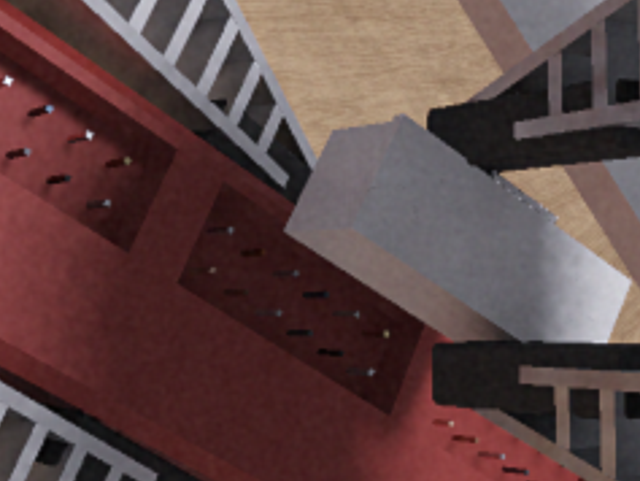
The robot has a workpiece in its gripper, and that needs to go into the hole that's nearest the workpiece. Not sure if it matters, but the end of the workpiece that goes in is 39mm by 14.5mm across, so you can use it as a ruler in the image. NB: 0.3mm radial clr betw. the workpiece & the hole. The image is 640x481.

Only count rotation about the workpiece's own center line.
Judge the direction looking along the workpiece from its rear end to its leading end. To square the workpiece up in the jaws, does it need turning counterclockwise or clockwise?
counterclockwise
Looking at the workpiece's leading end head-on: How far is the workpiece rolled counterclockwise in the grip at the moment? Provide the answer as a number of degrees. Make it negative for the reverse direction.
29
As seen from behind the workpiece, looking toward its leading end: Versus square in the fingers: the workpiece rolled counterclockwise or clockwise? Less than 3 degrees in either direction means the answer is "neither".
clockwise
